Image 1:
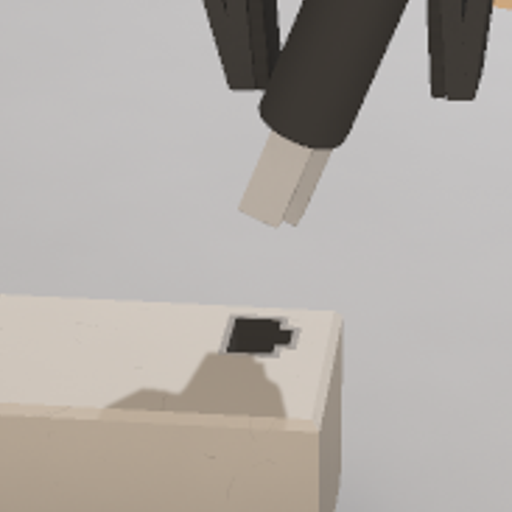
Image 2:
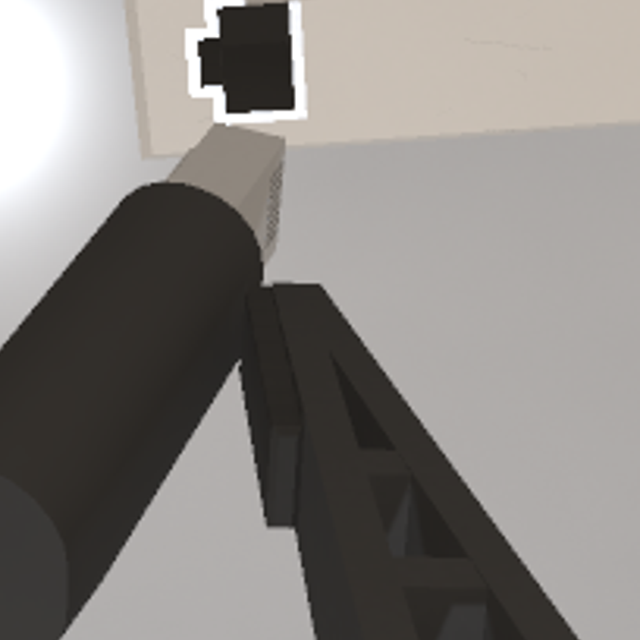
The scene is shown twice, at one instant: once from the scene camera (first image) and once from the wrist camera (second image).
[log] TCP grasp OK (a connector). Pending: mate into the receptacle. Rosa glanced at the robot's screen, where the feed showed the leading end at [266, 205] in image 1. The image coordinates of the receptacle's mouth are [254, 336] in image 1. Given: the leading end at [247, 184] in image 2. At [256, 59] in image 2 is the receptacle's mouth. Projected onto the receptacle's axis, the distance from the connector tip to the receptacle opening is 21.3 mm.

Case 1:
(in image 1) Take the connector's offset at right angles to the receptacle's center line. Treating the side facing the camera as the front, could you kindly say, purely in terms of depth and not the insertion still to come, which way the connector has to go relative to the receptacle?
Toward the front
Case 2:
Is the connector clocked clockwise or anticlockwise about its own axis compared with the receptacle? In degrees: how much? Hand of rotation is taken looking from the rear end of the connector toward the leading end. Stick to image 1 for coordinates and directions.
clockwise, 8°
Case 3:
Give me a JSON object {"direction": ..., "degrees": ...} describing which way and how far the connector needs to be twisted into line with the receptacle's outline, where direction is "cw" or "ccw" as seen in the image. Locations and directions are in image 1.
{"direction": "ccw", "degrees": 8}
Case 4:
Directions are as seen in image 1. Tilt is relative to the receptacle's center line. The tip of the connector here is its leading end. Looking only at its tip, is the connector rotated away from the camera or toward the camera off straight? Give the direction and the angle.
Away from the camera, 6°
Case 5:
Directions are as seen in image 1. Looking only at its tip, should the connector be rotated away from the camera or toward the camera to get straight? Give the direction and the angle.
Toward the camera, 6°
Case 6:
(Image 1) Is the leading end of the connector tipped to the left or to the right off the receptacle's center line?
left
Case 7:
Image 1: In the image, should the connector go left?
Yes
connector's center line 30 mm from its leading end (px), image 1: [341, 34]
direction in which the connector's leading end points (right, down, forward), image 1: [-0.36, 0.80, 0.47]
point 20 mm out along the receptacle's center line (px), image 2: [265, 162]
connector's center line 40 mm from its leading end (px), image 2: [61, 446]
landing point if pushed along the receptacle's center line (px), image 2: [239, 72]
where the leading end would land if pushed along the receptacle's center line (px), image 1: [266, 332]
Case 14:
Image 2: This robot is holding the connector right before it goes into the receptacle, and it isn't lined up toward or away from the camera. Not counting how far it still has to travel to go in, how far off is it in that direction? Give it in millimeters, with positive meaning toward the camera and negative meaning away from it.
-1 mm
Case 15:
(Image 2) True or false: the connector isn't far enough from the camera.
False
